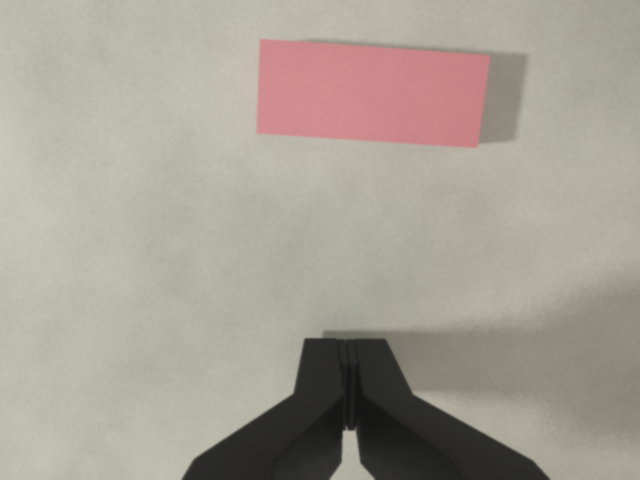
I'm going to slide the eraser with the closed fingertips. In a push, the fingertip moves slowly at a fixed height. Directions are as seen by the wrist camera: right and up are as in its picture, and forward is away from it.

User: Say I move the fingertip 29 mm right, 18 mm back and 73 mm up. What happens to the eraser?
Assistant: It slides, and turns counterclockwise by about 45° (seen from above).
